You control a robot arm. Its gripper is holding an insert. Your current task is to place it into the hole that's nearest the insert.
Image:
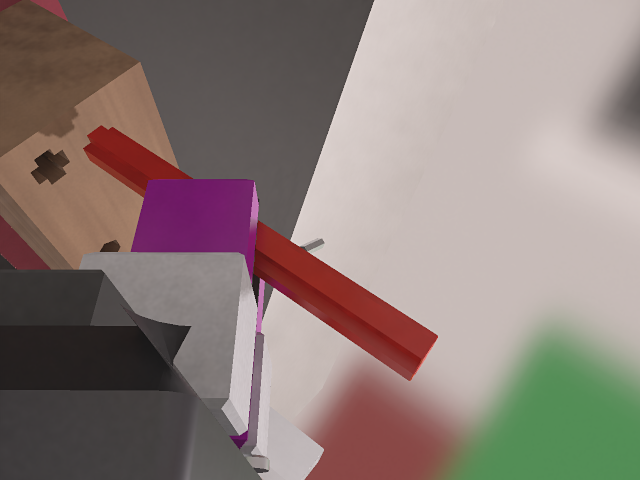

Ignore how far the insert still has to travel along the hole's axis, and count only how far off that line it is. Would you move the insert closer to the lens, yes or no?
Yes

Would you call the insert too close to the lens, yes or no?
No

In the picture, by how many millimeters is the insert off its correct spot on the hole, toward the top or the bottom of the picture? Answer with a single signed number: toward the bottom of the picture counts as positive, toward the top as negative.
-11.0 mm

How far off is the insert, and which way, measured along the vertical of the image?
11.0 mm toward the top

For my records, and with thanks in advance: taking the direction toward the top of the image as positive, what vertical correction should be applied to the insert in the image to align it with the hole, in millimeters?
-11.0 mm
